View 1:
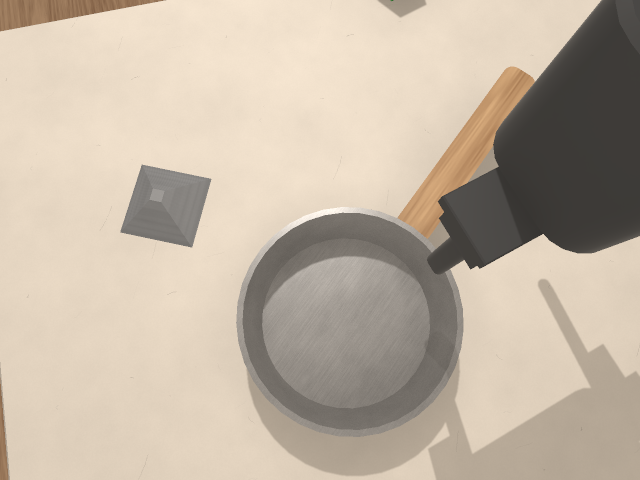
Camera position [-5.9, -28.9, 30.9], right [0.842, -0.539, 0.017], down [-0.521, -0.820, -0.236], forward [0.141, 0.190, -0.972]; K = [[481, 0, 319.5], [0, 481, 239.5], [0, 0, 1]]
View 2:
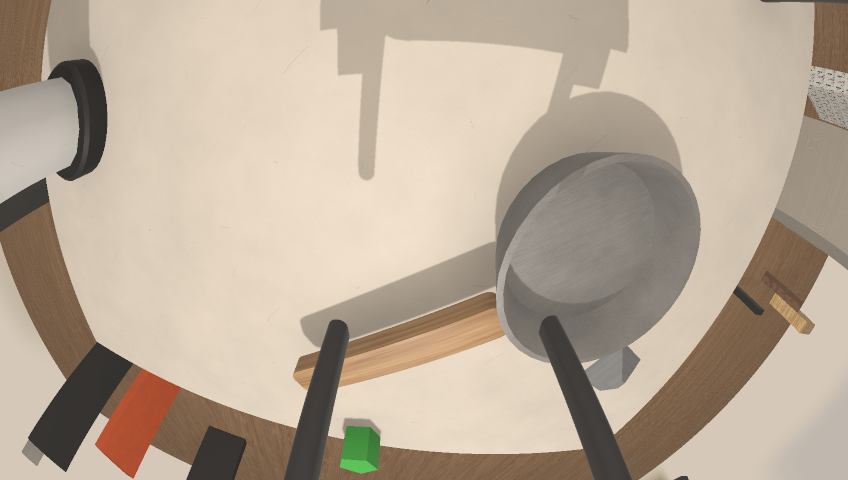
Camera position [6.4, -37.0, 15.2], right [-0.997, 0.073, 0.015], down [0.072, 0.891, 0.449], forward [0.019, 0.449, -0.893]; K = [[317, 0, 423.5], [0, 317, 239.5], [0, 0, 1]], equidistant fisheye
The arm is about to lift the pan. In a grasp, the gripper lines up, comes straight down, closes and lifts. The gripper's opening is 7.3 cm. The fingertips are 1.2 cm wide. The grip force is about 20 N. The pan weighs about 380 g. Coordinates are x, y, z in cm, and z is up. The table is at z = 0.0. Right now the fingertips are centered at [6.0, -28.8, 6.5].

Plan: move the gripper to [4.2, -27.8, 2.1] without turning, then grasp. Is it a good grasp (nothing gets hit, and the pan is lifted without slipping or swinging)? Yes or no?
No

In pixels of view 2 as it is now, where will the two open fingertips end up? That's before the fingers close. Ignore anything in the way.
[403, 281] and [543, 278]

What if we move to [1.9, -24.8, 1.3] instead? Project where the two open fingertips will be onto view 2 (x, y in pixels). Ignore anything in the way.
[450, 314] and [566, 308]

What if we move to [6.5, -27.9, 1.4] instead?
[360, 274] and [498, 273]
